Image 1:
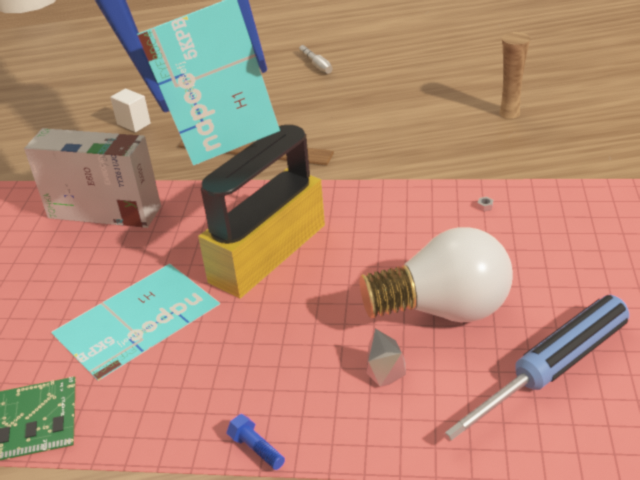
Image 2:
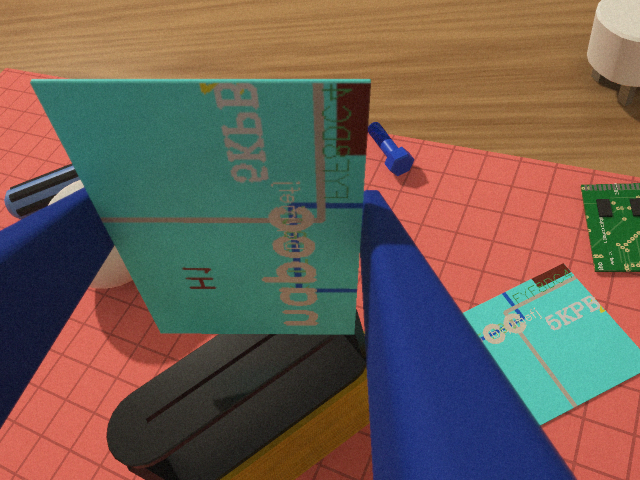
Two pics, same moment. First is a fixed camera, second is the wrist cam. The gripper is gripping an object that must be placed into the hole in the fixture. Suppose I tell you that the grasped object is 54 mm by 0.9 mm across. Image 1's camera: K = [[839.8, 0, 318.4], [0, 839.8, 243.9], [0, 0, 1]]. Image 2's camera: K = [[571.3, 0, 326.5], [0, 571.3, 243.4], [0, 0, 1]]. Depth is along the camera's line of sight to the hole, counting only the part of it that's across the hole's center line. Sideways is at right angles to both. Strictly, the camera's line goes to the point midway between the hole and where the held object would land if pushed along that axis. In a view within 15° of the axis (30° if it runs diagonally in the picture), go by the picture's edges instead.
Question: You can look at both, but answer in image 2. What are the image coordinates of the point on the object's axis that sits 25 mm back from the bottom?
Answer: (246, 285)
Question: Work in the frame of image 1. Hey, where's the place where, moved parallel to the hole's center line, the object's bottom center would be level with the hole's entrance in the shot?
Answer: (239, 163)
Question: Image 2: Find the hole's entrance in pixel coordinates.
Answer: (228, 365)
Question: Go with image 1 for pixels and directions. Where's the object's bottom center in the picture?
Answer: (236, 147)
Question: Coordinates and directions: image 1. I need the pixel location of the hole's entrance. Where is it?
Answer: (256, 155)
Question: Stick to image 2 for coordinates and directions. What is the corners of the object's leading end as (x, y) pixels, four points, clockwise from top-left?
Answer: (166, 331), (349, 331), (349, 334), (165, 333)
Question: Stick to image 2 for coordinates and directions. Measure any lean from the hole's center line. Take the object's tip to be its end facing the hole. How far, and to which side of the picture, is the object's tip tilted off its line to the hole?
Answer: 8° to the left
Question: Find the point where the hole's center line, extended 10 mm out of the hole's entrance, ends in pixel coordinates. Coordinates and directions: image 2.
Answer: (216, 350)
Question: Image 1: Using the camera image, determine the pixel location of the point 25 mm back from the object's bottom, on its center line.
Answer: (223, 112)
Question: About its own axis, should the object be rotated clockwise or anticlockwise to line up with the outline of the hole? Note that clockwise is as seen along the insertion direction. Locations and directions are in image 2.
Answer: anticlockwise
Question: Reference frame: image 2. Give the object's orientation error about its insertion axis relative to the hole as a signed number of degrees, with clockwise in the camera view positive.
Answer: 34°
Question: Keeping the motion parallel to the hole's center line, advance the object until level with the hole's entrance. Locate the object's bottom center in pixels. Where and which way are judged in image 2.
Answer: (268, 349)
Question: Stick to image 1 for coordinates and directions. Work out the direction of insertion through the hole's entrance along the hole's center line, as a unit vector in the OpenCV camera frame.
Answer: [0.07, 0.77, 0.63]
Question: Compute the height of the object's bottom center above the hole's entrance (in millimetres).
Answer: 11 mm
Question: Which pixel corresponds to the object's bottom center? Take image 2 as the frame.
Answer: (257, 332)
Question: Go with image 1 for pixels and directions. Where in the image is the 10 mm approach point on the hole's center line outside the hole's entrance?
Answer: (254, 141)
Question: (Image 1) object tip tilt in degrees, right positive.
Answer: 10
